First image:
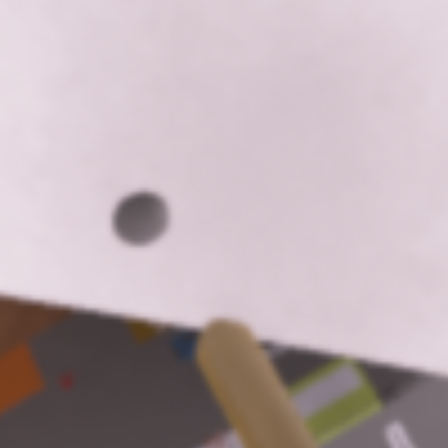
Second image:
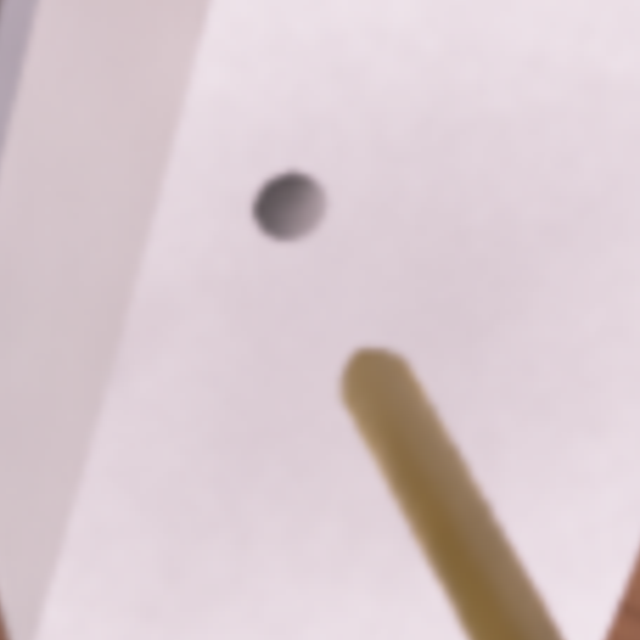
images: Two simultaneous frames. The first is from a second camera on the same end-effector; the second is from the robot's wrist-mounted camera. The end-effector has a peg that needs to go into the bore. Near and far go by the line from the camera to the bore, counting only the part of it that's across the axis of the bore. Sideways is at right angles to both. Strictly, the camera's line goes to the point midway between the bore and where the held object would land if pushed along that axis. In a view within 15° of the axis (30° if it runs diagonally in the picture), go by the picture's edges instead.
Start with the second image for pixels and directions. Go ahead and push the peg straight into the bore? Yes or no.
No. Shift the peg 0.6 mm to the right and 0.8 mm toward the viewer. Then slide it straight in.
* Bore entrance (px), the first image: (141, 219)
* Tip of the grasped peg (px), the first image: (216, 329)
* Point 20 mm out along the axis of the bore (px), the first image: (208, 339)
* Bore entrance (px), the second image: (290, 206)
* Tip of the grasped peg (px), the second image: (363, 361)
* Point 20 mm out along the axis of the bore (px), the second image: (374, 358)
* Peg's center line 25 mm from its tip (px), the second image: (490, 592)
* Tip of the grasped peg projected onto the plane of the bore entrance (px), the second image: (287, 221)
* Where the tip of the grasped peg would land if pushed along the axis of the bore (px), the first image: (153, 220)
